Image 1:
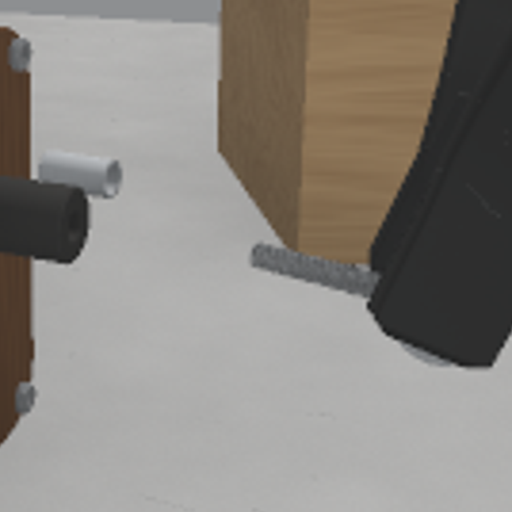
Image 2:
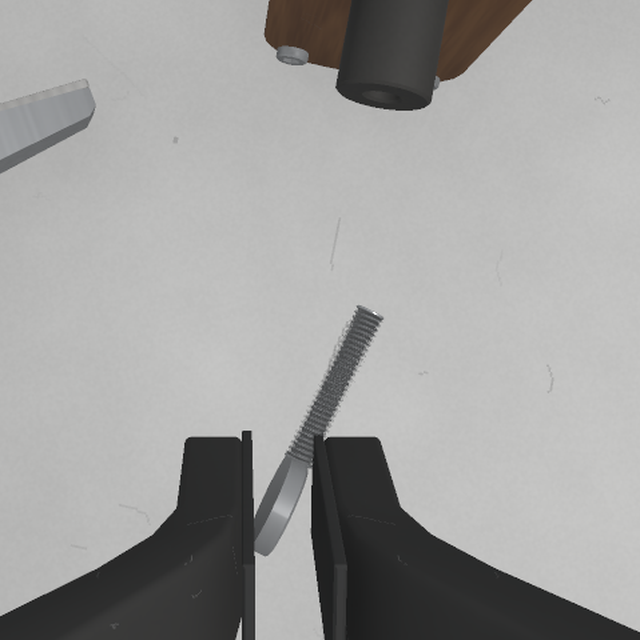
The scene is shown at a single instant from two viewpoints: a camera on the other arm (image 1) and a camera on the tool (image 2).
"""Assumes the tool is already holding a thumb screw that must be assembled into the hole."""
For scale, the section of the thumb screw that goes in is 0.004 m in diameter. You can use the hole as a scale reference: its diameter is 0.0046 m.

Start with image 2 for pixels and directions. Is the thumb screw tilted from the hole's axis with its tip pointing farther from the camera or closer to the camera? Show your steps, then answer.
If it were straight, the thumb screw would be seen about 87° from end-on
It's seen about 85° from end-on
Its back end leans 87 - 85 = 2° closer to the camera, so its tip points farther from the camera
So: Farther

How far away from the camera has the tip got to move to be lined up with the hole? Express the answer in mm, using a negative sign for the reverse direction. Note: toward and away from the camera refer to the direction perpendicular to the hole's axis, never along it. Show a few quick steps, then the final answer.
Image 2: tip at [370, 311], hole at [382, 97]
Image 1: tip at [256, 254], hole at [75, 225]
Let g be the gap along the axis, d the offset away from image 2's camera, and s the offset to the right in image 2
s ≈ 3.3 mm
In image 2 it looks 27.3 mm out along the axis: 0.96 g + 0.26 d = 27.3
In image 1 it looks 0.1 mm across the axis (down is positive): 0.88 d - 0.48 s = 0.1
Solving: g = 27.9 mm, d = 1.9 mm
So: -1.9

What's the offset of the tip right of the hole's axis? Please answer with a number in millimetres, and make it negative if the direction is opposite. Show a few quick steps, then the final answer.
Tip at [370, 311], hole at [382, 97]
Gap along the axis ≈ 27.8 mm
Pushed straight in, it lands at [406, 105]
Its miss has a component of 25.1 px right
Scale that way ≈ 7.63 px/mm
Offset = 25.1 / 7.63 = 3.3 mm
So: 3.3

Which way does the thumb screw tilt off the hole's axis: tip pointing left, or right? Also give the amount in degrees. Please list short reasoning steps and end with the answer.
Tip at [370, 311]
30 mm back along its center line: [266, 527]
If it were straight, that would be at [329, 550]
The difference has a component of 66.1 px left
At about 8.12 px/mm, that's 66.1 / 8.12 = 8.1 mm
Its back end leans asin(8.1 / 30) = 16° that way, so its tip points right
So: Right, 16°
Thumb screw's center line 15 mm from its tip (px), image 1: [352, 280]
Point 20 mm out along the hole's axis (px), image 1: [197, 244]
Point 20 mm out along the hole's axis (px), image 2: [356, 245]
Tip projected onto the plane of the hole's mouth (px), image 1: [84, 227]
